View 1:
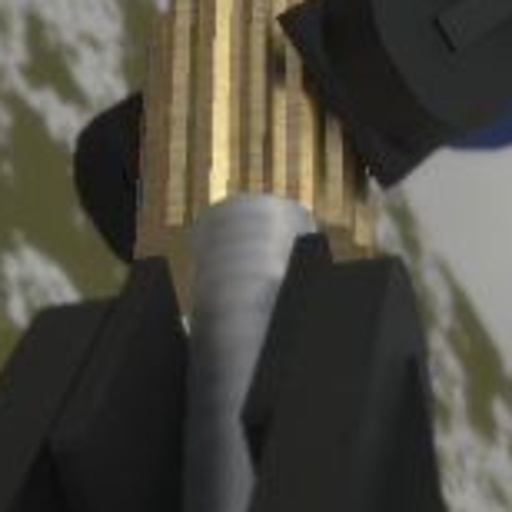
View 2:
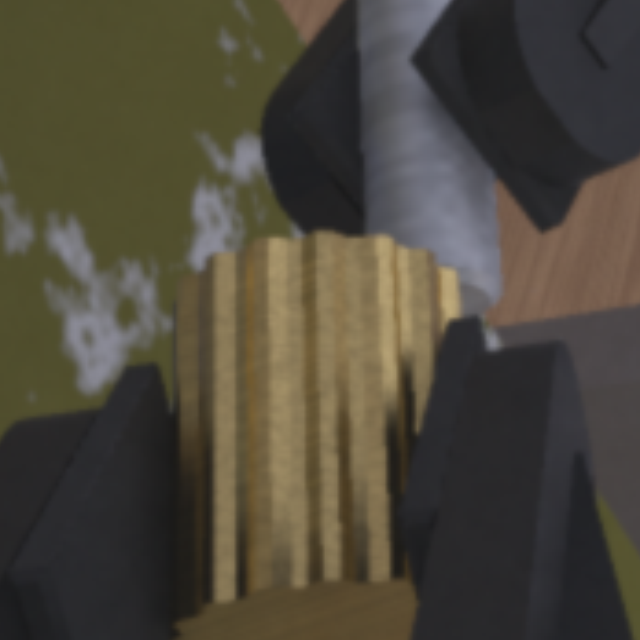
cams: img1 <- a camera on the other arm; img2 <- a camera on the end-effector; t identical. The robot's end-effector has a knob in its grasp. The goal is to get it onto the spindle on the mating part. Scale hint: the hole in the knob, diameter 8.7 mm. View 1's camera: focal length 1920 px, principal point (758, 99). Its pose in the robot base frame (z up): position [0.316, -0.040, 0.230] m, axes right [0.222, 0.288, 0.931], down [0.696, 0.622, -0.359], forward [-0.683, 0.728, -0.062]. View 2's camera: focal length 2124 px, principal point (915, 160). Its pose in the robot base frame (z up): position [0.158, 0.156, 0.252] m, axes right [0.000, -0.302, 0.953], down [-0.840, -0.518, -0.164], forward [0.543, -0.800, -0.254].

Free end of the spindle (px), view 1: (255, 219)
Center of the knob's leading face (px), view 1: (255, 269)
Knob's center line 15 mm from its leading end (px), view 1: (257, 103)
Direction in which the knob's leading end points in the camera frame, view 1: [0.14, 0.81, -0.57]
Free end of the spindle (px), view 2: (436, 304)
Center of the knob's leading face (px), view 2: (319, 295)
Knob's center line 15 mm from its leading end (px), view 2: (325, 527)
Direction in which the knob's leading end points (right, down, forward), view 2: [-0.15, -0.87, 0.47]
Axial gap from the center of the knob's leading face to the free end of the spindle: 1.2 mm
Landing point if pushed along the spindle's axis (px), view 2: (319, 277)
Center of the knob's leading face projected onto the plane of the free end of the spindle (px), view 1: (255, 283)
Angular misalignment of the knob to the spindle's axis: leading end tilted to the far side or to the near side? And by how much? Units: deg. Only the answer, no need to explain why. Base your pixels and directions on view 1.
0 degrees
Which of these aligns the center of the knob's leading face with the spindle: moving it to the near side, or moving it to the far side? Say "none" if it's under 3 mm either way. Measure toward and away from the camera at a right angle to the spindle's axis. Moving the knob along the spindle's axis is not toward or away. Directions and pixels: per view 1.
Near side
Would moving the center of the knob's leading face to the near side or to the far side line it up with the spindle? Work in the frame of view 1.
Near side
